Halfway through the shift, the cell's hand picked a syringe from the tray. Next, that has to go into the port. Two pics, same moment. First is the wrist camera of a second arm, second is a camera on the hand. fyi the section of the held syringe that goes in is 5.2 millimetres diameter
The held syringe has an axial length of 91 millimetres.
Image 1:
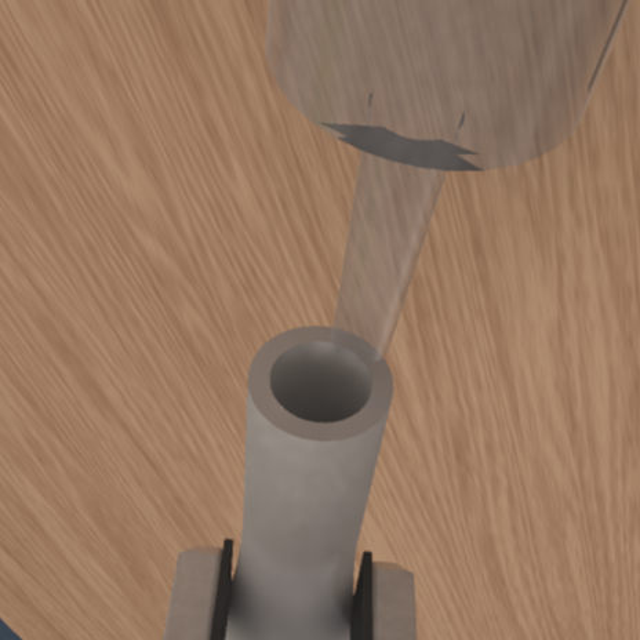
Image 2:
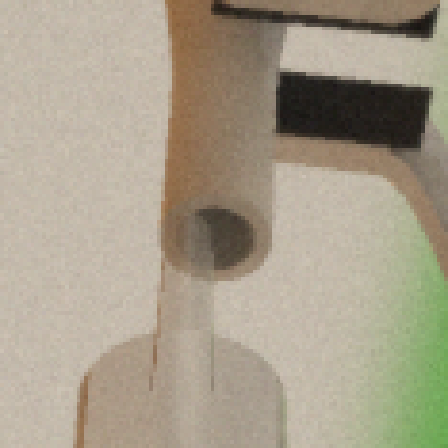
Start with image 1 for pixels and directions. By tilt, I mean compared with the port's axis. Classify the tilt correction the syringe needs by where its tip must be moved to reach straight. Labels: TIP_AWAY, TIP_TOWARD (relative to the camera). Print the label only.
TIP_TOWARD
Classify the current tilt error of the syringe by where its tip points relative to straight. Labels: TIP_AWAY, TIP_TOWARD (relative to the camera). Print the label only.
TIP_AWAY
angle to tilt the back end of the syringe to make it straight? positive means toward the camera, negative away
-2°
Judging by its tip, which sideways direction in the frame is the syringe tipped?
Left
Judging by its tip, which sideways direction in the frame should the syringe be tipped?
Right
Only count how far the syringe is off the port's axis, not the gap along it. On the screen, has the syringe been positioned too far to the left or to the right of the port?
It has been positioned too far to the right.
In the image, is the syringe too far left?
No
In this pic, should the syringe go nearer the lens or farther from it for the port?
Nearer
